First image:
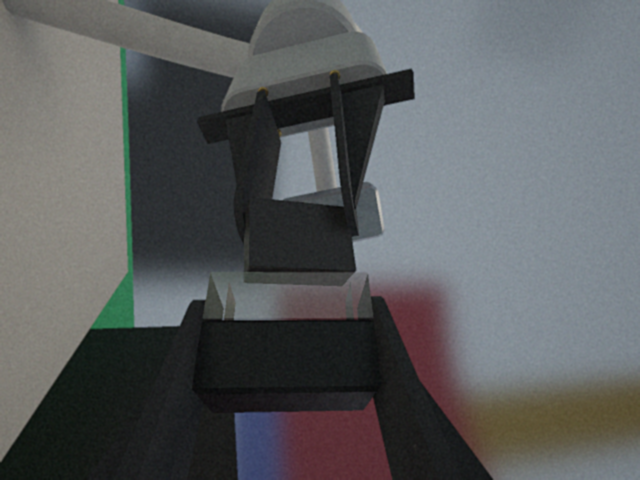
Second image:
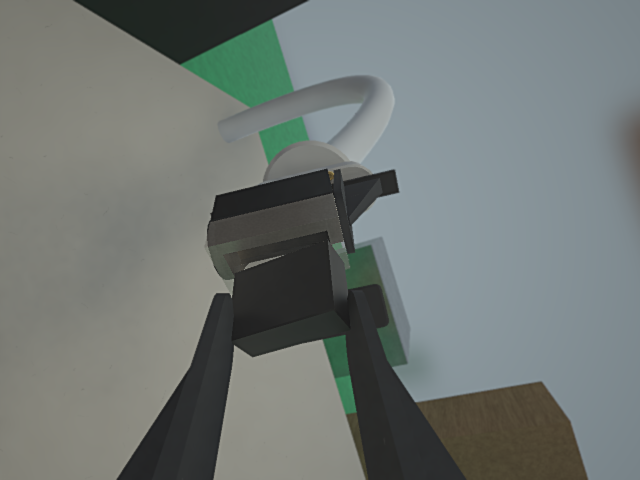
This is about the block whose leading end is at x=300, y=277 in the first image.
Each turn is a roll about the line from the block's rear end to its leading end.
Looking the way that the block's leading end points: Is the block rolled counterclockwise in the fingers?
Yes
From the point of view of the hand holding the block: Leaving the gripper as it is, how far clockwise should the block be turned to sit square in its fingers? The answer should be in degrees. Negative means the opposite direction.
29
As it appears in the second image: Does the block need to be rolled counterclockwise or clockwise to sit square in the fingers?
Clockwise
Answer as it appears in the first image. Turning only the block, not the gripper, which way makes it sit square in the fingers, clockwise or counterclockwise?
Counterclockwise
